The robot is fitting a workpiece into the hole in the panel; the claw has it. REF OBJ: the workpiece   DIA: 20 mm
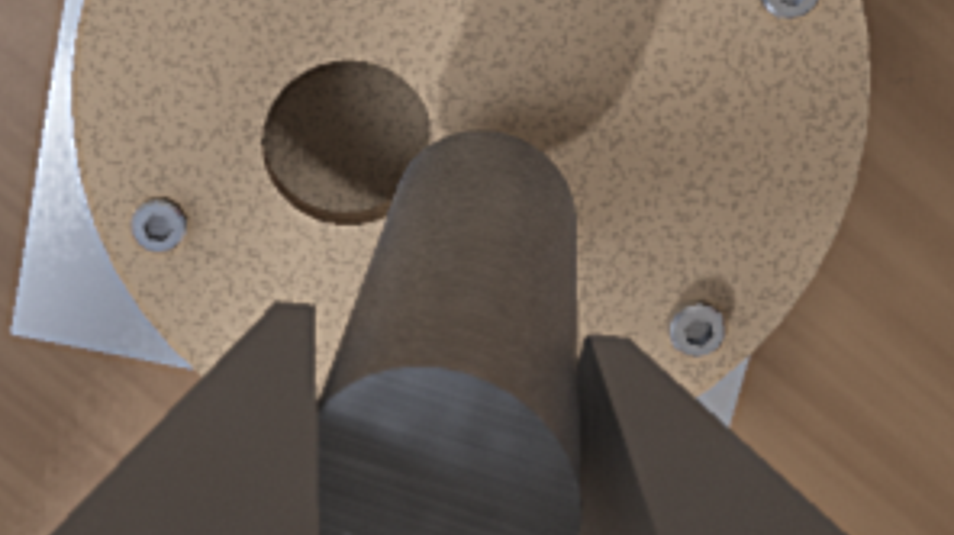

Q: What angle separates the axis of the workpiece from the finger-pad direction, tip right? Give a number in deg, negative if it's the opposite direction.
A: 12

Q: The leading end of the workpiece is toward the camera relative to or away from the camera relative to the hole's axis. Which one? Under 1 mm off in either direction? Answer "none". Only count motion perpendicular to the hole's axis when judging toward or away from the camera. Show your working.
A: Tip at (483,215), hole at (347,143)
Gap along the axis ≈ 8.6 mm
Pushed straight in, it lands at (472,189)
Its miss has a component of 79.2 px away from the camera
Scale that way ≈ 8.06 px/mm
Offset = 79.2 / 8.06 = 9.8 mm
Answer: Away

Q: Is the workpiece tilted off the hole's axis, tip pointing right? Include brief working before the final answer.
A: Tip at (483,215)
50 mm back along its center line: (441,456)
If it were straight, that would be at (591,458)
The difference has a component of 141.8 px left
At about 13.56 px/mm, that's 141.8 / 13.56 = 10.5 mm
Its back end leans asin(10.5 / 50) = 12° that way, so its tip points right
Answer: Yes
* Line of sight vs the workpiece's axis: 21 degrees
